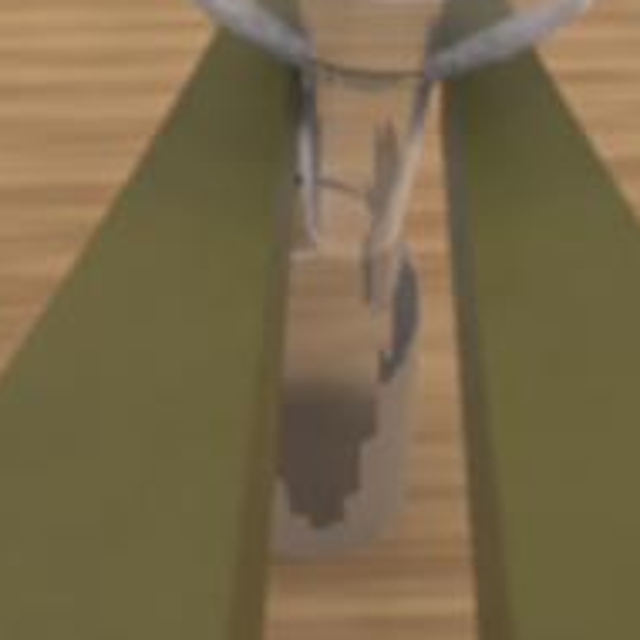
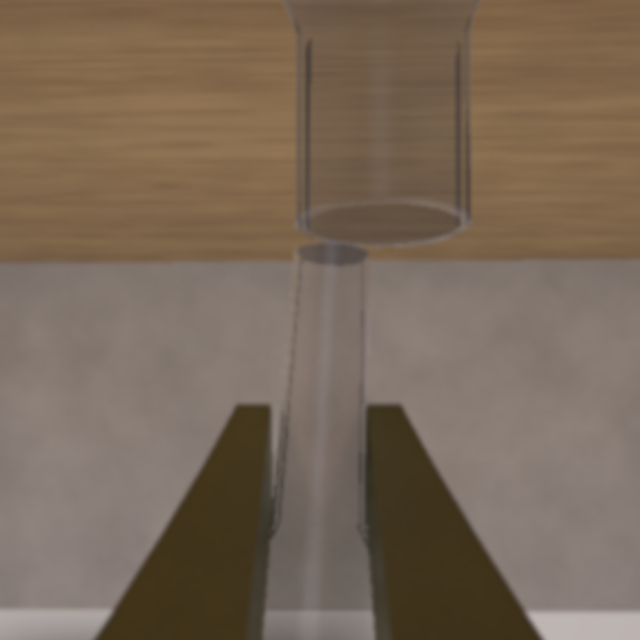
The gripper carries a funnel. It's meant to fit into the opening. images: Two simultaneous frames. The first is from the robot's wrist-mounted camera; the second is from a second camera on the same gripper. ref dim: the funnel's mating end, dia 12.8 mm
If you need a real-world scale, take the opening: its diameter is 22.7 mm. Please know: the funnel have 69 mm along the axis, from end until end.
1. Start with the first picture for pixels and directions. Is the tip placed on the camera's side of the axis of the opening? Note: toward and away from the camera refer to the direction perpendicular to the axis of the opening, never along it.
Yes
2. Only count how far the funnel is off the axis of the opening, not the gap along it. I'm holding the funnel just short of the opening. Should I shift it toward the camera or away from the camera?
I should shift it away from the camera.
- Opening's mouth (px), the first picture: (287, 161)
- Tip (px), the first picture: (352, 216)
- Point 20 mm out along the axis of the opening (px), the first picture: (278, 70)
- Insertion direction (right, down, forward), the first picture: [0.00, 0.52, 0.86]
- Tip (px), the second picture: (332, 252)
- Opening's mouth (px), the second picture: (383, 225)
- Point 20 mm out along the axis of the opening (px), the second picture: (383, 361)
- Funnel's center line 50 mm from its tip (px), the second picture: (314, 620)
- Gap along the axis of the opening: 0.006 m
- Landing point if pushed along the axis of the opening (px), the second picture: (332, 205)
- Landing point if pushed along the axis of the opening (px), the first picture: (353, 242)
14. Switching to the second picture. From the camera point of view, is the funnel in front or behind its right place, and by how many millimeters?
In front, 10 mm
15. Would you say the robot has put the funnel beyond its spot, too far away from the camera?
No
